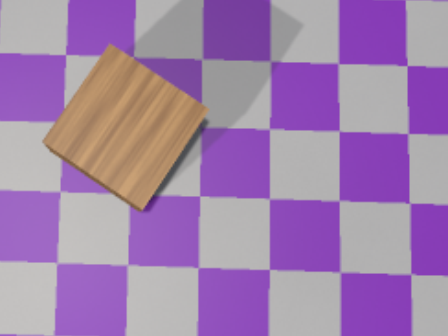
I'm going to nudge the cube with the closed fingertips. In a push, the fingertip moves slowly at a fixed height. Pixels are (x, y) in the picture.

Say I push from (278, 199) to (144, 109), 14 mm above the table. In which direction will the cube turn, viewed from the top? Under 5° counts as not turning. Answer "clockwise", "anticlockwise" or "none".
anticlockwise
